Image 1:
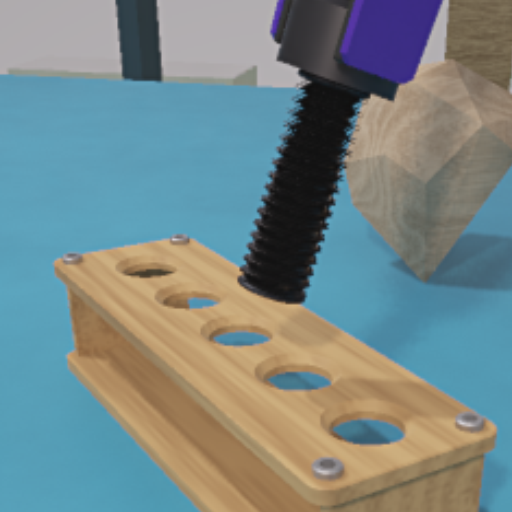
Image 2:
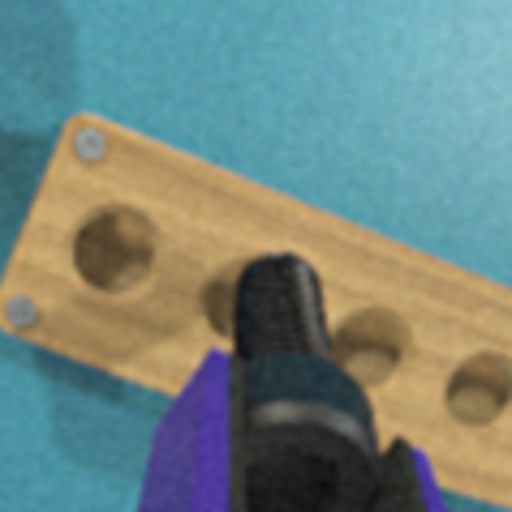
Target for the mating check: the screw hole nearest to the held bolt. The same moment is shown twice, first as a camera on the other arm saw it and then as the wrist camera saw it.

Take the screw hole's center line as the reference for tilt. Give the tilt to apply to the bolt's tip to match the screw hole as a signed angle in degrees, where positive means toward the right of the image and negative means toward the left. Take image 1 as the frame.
+18°
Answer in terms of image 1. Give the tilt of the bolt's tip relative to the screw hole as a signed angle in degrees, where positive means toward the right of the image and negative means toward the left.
-18°
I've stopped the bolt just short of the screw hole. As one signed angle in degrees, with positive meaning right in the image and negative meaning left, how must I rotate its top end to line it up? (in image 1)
-18°
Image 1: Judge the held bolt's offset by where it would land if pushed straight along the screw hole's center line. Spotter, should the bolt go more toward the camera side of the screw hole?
No
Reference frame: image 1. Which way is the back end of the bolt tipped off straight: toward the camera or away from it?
The back end is tipped away from the camera.
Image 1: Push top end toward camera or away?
toward
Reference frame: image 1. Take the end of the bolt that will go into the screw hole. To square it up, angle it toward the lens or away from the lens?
Away from the lens
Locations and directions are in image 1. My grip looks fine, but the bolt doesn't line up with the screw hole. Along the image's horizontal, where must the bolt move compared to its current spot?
To the right of it.
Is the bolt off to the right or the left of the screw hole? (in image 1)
It's off to the left.
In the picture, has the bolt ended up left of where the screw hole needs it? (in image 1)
Yes
